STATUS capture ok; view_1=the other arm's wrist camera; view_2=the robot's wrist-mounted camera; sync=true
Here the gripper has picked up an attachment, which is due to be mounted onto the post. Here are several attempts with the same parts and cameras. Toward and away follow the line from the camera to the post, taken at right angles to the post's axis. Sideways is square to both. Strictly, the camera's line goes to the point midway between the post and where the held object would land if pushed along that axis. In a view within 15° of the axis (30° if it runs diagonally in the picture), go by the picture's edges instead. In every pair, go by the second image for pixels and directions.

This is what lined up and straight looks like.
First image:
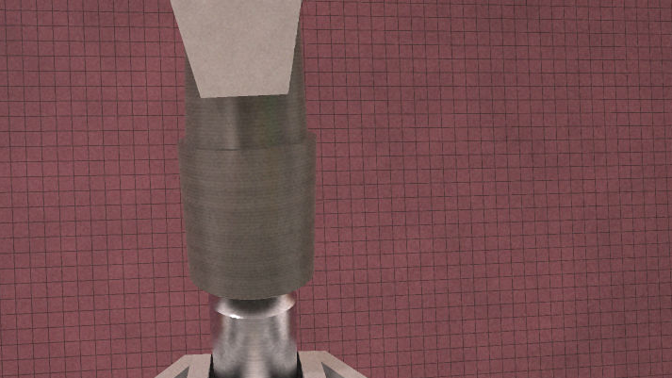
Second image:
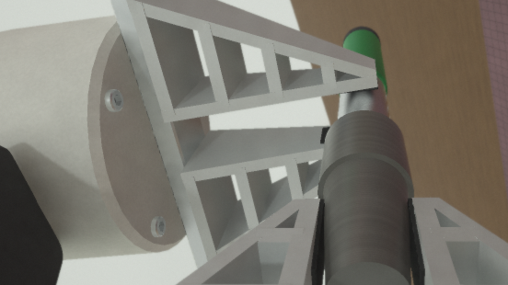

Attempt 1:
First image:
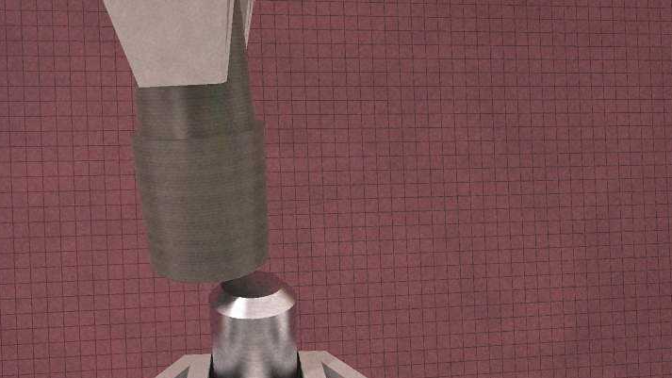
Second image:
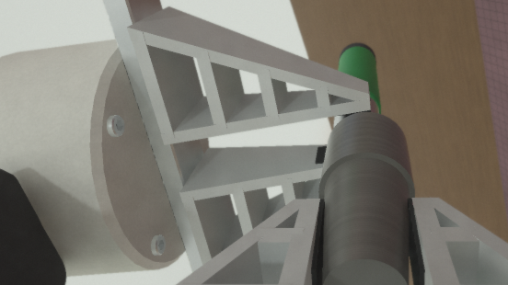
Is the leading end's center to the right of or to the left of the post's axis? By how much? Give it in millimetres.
right, 2 mm

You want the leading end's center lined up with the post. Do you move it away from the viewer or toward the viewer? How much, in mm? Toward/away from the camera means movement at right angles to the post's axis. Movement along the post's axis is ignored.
away, 6 mm

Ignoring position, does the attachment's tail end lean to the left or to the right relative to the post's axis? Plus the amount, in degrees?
left, 1.3 deg

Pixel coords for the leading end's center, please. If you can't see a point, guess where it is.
(367, 148)

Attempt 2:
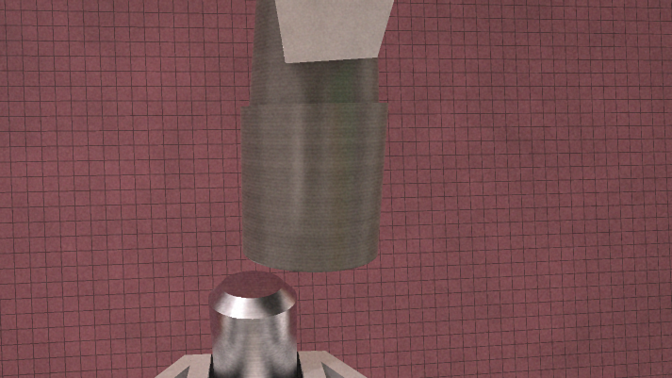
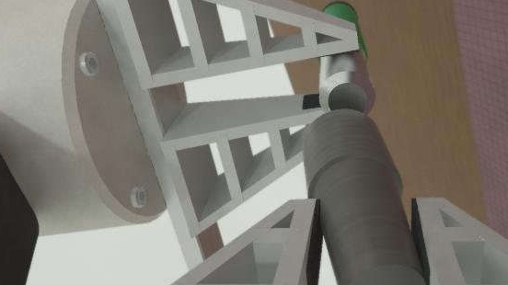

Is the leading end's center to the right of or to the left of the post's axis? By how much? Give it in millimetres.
left, 2 mm

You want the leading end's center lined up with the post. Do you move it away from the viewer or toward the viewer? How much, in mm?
toward, 8 mm

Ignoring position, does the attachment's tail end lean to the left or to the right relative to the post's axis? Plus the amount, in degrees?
right, 6.1 deg

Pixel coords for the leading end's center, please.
(341, 144)

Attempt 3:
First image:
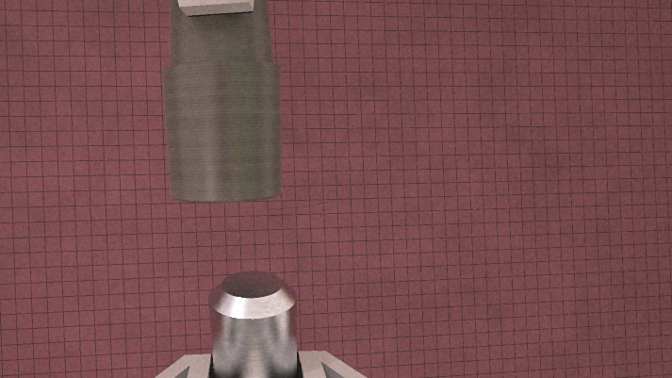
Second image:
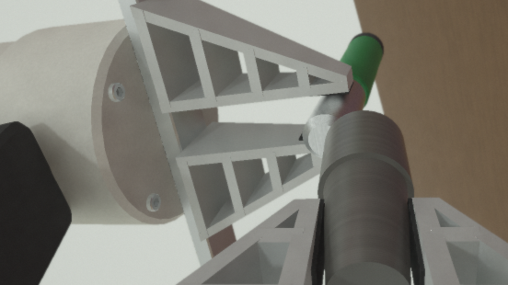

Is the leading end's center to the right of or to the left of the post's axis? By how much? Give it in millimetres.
right, 9 mm

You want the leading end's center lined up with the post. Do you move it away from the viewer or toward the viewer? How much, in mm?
away, 8 mm

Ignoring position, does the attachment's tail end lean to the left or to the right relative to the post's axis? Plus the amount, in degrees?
right, 7.6 deg

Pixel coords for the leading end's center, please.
(364, 146)

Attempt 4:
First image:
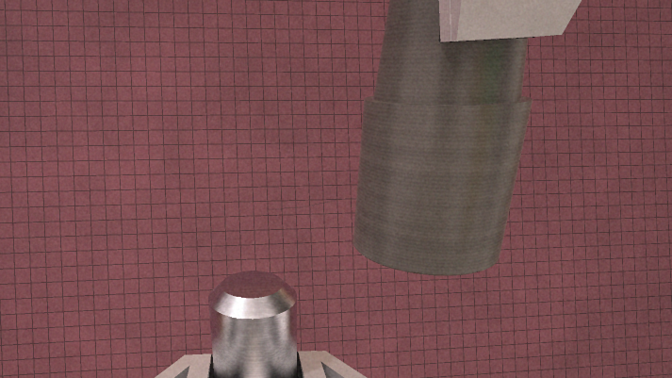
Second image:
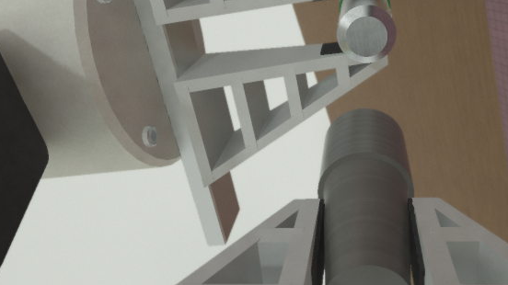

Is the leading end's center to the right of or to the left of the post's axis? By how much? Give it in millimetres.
left, 1 mm

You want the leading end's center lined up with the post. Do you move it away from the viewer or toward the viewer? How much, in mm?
toward, 23 mm

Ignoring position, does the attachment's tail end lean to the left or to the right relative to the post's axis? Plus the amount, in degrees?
left, 0.1 deg

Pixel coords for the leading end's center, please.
(364, 144)

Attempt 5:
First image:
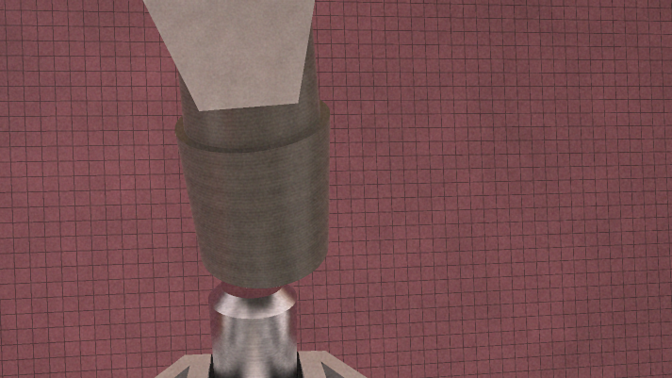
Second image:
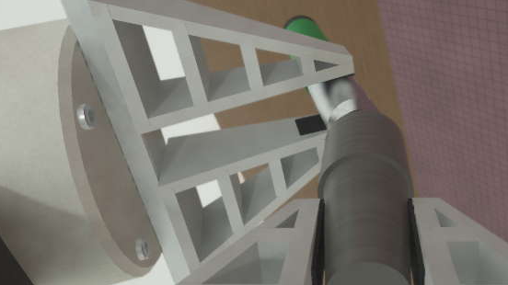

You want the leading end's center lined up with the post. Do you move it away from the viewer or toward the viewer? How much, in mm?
toward, 2 mm

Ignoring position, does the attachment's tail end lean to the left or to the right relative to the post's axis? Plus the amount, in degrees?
left, 13.3 deg

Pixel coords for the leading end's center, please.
(364, 146)
